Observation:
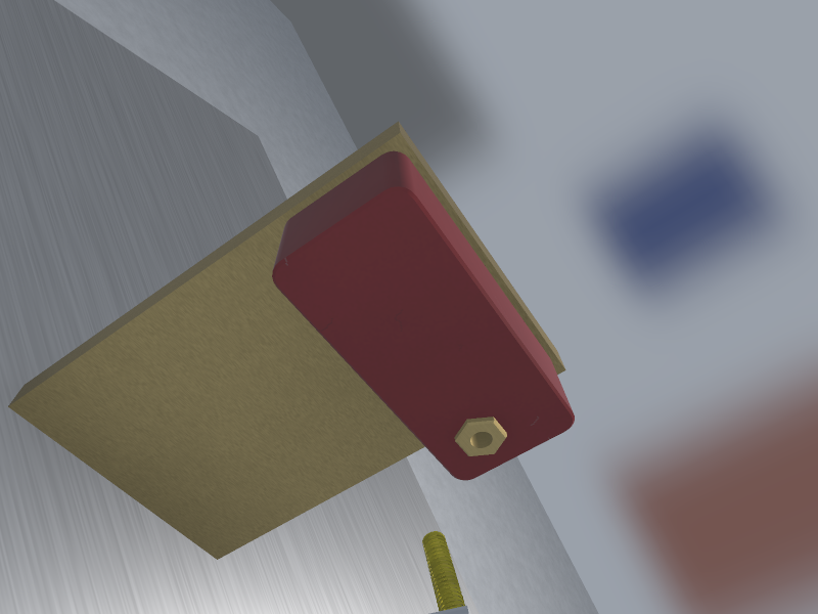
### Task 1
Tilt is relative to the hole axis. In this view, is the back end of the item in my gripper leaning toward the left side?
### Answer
No
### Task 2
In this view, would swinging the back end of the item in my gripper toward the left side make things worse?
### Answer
No
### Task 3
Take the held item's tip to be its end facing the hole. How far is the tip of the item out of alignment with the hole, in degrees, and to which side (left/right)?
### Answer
7 degrees, left
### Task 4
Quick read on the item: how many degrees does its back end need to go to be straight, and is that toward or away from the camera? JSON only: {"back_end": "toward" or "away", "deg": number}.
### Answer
{"back_end": "away", "deg": 7}
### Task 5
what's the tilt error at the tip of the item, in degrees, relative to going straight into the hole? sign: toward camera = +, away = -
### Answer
-7°
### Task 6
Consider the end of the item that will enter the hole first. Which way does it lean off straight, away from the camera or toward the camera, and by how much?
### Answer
Away from the camera, 7°
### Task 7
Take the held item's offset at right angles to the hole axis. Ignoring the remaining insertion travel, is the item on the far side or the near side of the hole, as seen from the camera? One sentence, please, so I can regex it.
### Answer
It is on the near side.
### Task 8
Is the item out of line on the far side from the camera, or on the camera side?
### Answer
On the camera side, 6.0 mm.
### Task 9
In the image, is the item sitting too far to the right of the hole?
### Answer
No
